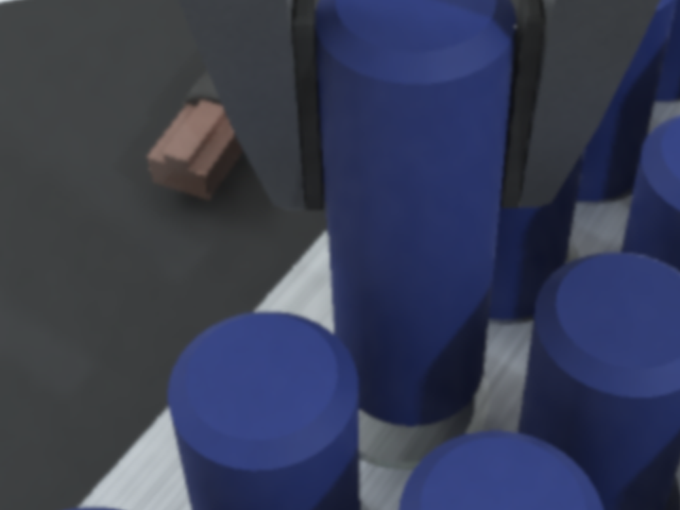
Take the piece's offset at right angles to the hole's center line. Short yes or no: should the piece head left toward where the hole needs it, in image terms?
Yes
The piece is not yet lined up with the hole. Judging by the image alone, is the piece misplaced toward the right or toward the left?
Toward the right
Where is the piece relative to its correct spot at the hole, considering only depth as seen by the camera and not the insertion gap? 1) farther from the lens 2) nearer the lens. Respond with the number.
2
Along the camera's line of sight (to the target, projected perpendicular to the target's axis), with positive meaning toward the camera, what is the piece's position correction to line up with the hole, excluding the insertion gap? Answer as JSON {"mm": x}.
{"mm": -0.9}
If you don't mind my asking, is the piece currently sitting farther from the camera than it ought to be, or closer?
closer
